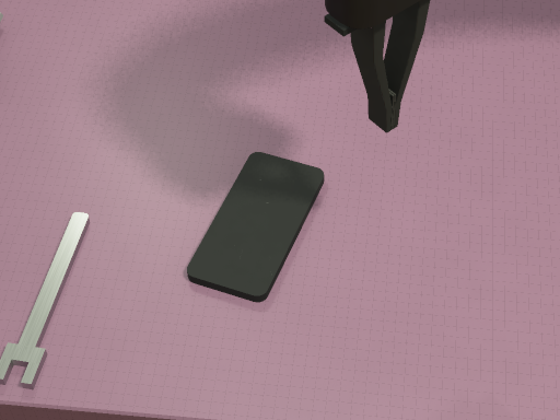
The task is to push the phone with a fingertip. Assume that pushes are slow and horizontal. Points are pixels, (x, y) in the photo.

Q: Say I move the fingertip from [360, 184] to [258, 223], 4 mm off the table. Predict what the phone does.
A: It slides, and turns counterclockwise by about 20° (seen from above).
